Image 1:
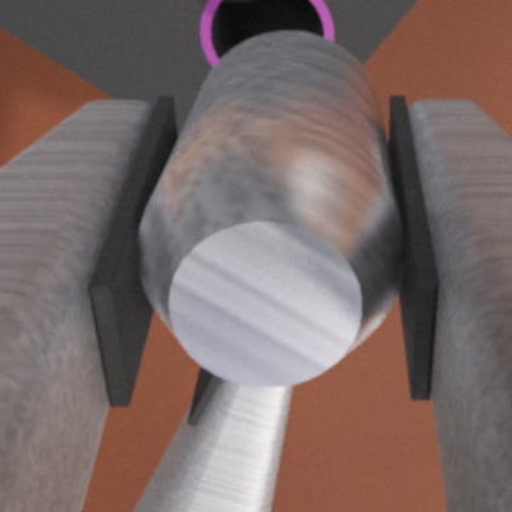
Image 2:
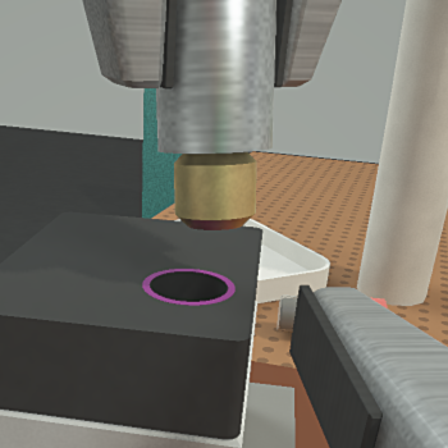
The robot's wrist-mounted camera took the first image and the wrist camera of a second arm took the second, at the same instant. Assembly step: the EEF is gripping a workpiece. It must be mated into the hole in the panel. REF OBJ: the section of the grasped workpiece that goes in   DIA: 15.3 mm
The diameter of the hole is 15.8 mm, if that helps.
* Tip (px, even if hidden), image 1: (294, 84)
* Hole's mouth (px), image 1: (267, 35)
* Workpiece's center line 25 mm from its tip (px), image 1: (285, 158)
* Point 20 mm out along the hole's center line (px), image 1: (257, 98)
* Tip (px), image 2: (215, 224)
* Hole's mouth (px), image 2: (188, 285)
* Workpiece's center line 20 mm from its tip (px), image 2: (214, 114)
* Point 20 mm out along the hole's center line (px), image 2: (193, 186)
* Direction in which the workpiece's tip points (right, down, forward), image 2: [0.03, 0.94, 0.33]
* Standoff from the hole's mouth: 13 mm
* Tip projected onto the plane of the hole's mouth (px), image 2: (211, 285)
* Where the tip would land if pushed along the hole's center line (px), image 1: (298, 46)
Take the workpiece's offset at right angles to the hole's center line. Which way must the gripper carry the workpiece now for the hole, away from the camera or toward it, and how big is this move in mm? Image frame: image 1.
Toward the camera, 1 mm.
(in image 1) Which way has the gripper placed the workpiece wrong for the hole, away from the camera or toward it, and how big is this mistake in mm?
Away from the camera, 1 mm.
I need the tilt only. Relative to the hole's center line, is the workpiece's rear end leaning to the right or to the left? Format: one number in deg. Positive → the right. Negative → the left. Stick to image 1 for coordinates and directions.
-1
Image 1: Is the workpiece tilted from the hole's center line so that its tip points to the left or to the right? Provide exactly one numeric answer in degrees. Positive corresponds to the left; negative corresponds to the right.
-1
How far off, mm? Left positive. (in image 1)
-4 mm
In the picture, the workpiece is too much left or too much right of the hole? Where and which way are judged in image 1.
Too much right
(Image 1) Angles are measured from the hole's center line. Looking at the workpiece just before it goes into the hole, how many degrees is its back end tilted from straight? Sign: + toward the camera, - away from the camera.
+8°
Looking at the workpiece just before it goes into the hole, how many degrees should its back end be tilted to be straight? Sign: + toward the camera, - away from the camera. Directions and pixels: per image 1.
-8°
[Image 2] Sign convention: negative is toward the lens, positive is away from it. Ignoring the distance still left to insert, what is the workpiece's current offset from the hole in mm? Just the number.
1
